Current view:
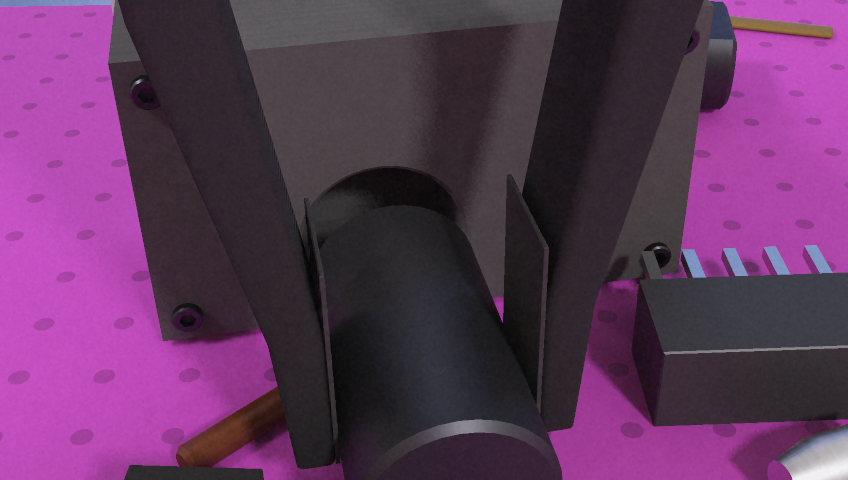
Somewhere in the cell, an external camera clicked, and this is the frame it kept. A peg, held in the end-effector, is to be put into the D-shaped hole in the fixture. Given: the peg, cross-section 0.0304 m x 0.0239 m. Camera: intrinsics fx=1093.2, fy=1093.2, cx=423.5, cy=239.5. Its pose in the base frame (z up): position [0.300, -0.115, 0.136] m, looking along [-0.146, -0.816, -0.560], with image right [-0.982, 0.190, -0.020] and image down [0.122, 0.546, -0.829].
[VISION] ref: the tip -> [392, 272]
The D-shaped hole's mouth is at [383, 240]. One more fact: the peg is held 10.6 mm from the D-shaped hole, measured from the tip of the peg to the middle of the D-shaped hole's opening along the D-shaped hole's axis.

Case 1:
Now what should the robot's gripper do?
It's lined up and straight, so slide it straight in.
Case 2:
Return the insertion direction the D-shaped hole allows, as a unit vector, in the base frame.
[0.00, -1.00, 0.00]
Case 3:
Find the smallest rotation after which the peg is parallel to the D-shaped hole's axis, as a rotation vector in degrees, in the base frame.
[0, 0, 0]
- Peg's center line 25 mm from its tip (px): [417, 359]
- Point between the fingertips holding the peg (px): [426, 404]
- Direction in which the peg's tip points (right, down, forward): [-0.19, -0.55, 0.82]
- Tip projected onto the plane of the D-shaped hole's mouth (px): [383, 241]
